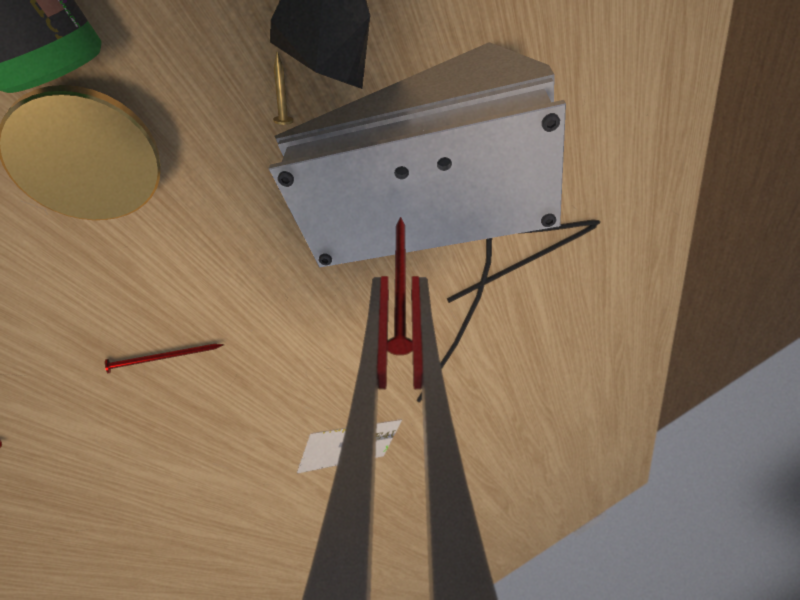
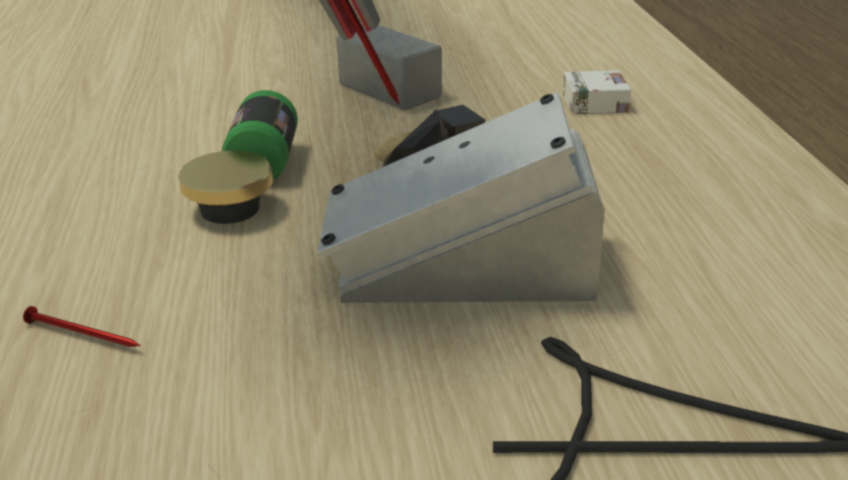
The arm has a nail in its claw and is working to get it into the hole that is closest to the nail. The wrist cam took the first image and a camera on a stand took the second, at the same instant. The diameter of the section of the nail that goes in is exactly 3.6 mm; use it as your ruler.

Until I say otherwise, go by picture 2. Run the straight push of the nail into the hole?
Yes. It's lined up and straight, so guide it straight in.
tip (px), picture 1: (400, 217)
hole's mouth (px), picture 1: (401, 172)
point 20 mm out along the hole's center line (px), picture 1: (401, 201)
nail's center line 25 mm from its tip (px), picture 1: (400, 264)
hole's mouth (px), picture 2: (428, 159)
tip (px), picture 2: (399, 104)
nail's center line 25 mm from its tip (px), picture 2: (373, 55)
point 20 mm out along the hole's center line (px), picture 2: (409, 123)
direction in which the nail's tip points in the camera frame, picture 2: [0.43, 0.78, 0.46]
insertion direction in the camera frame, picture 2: [0.43, 0.78, 0.45]
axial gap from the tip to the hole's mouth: 29.8 mm
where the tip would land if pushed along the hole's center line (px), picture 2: (428, 160)
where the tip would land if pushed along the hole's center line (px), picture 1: (401, 172)
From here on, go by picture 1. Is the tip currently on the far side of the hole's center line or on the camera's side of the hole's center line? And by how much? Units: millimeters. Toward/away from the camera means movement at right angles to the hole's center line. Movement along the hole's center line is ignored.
0.0 mm
